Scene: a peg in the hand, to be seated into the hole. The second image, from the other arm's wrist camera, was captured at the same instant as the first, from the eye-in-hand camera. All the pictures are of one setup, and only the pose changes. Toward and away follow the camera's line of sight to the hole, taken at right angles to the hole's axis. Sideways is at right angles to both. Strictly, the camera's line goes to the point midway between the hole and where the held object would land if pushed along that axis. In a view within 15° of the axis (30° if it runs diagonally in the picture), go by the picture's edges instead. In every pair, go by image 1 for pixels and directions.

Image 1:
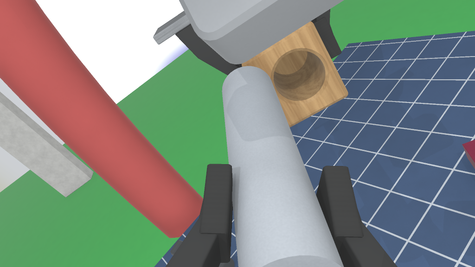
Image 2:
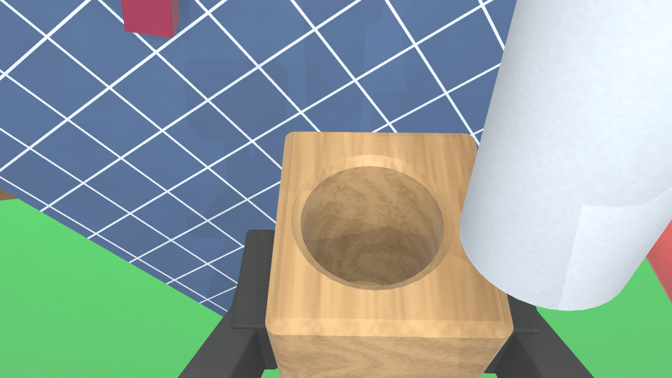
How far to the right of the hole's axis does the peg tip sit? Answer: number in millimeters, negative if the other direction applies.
-32.6
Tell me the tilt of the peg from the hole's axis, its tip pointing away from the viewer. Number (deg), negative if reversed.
-7.9
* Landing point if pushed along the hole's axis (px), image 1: (246, 83)
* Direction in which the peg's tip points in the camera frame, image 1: [-0.08, -0.53, 0.84]

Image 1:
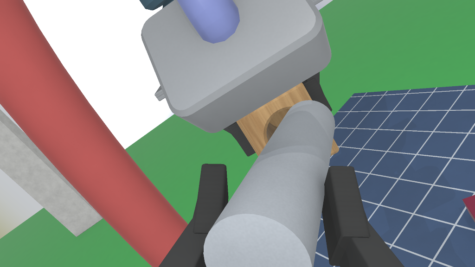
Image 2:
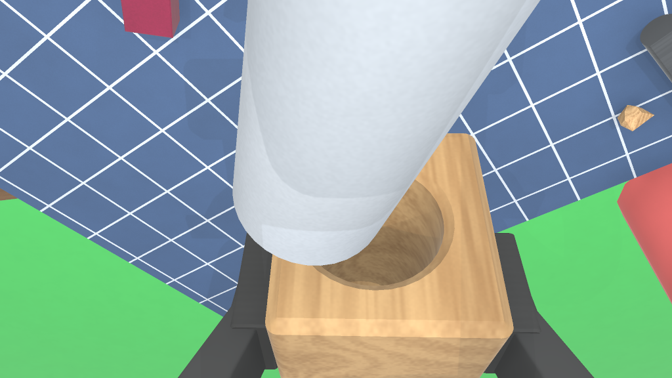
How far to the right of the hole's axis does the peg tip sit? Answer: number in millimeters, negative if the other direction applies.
12.4
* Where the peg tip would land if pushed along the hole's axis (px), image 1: (305, 117)
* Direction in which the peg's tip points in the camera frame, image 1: [0.29, -0.31, 0.90]

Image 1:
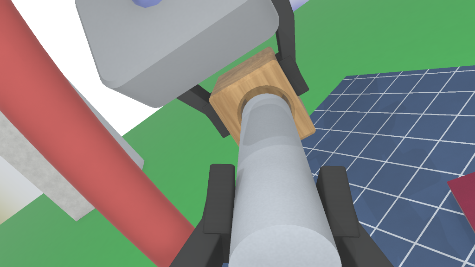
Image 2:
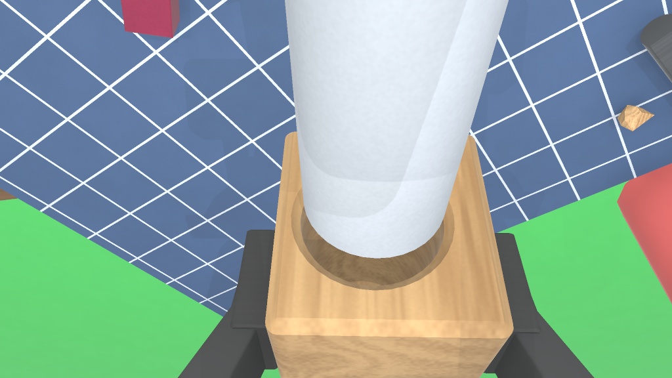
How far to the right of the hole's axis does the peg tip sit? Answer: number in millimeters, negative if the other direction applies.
0.0
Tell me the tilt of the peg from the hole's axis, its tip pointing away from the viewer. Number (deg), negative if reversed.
0.0
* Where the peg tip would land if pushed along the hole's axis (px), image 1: (266, 113)
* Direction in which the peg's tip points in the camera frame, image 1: [0.04, -0.36, 0.93]
